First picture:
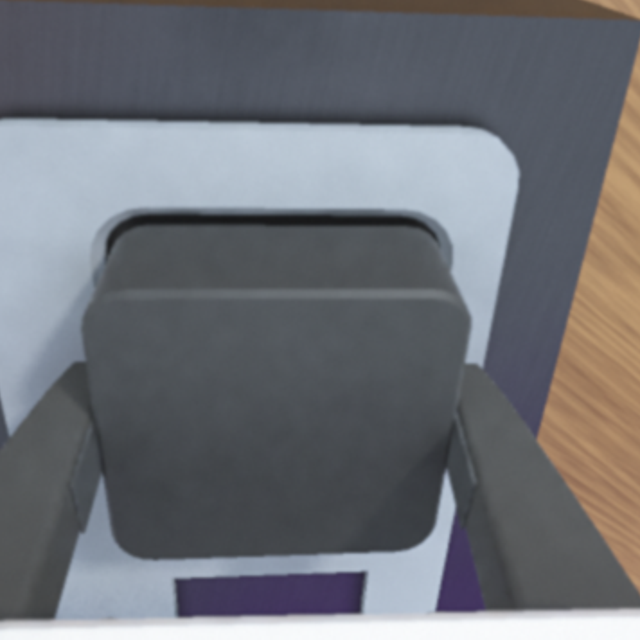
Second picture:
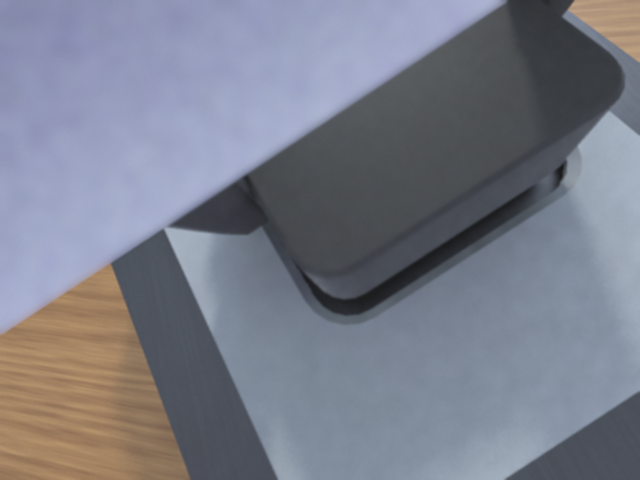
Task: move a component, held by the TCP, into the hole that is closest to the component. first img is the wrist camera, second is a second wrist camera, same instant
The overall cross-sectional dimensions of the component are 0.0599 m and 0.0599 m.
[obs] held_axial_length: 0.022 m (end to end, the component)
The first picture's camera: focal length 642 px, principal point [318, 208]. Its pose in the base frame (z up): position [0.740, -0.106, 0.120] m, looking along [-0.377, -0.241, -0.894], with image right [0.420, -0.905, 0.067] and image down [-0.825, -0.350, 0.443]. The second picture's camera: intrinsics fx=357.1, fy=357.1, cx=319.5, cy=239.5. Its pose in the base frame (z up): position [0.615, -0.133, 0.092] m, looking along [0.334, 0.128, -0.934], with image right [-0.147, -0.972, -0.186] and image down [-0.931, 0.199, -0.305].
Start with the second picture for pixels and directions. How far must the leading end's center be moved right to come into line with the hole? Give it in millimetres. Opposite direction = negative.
0.0
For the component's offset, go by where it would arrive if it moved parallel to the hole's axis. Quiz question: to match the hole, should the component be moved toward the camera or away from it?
Toward it
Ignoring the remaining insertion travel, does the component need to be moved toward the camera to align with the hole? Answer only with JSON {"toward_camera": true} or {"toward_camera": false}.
{"toward_camera": true}
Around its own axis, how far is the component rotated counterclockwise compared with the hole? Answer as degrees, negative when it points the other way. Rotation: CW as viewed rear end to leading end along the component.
0
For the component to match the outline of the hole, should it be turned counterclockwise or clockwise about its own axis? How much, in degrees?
0°
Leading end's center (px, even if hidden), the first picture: [277, 357]
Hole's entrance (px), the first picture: [274, 358]
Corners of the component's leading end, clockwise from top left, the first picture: [114, 227], [439, 229], [406, 459], [140, 465]
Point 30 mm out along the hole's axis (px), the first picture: [275, 480]
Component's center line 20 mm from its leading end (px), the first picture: [278, 433]
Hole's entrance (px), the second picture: [376, 143]
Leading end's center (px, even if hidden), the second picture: [376, 135]
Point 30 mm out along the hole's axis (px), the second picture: [369, 37]
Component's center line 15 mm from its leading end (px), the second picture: [373, 90]
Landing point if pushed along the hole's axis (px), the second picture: [376, 138]
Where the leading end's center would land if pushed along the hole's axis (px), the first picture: [277, 353]
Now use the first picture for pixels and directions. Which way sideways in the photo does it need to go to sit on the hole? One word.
left
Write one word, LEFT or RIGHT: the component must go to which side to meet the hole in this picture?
LEFT
